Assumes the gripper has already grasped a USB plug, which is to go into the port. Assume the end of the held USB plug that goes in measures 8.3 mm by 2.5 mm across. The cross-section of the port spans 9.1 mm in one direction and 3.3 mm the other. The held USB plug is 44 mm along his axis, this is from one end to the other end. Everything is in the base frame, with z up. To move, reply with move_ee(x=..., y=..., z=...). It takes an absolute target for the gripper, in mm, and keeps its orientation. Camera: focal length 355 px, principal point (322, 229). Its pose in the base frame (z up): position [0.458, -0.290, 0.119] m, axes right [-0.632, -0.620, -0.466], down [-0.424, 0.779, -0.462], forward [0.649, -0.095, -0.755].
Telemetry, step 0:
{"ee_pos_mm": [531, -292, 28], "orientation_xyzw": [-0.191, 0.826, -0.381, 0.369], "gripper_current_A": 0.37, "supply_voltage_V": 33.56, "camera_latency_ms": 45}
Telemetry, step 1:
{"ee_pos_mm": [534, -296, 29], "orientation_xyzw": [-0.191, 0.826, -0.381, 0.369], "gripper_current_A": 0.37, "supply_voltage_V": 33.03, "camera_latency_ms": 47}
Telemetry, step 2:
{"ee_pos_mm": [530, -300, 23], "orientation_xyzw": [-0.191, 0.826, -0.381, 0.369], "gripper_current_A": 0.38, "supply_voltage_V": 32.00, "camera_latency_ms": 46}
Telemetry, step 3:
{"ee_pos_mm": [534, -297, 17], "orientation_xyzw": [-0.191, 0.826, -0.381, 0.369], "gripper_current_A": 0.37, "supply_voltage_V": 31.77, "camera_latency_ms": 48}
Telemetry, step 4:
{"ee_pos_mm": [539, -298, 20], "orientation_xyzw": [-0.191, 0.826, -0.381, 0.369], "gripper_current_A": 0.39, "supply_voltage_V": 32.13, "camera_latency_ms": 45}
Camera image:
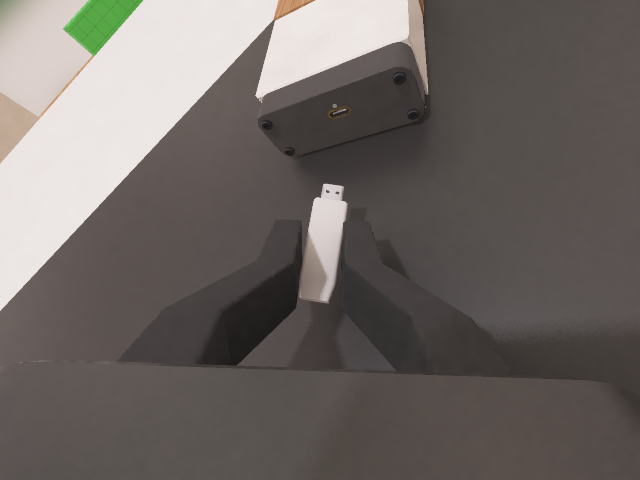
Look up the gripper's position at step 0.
[531, -292, 28]
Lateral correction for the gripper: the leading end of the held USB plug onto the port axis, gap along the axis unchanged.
move_ee(x=541, y=-296, z=16)
